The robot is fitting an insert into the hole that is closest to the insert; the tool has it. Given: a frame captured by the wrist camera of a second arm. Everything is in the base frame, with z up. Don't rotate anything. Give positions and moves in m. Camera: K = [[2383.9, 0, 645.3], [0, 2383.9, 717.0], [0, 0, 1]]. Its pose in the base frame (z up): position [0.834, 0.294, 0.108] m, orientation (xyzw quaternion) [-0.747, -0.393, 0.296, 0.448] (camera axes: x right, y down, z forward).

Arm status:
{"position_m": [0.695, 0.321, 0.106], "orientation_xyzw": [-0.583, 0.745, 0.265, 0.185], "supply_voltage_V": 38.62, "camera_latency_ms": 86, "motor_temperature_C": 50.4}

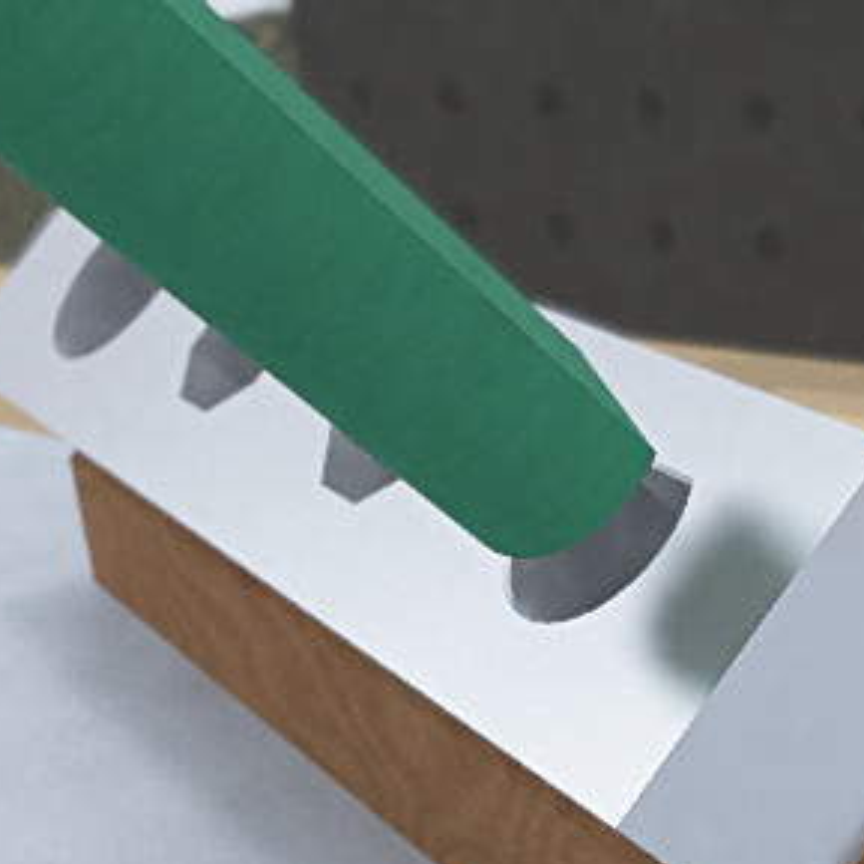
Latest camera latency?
86 ms

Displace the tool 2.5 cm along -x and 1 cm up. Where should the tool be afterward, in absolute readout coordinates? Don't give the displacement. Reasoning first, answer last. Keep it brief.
Now at [0.695, 0.321, 0.106]
Move by [-0.025, 0.000, 0.010]
x: 0.695 - 0.025 = 0.670
y: 0.321 + 0.000 = 0.321
z: 0.106 + 0.010 = 0.116
So: [0.670, 0.321, 0.116]

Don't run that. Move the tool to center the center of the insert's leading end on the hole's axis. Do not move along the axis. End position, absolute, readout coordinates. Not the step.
[0.689, 0.320, 0.105]
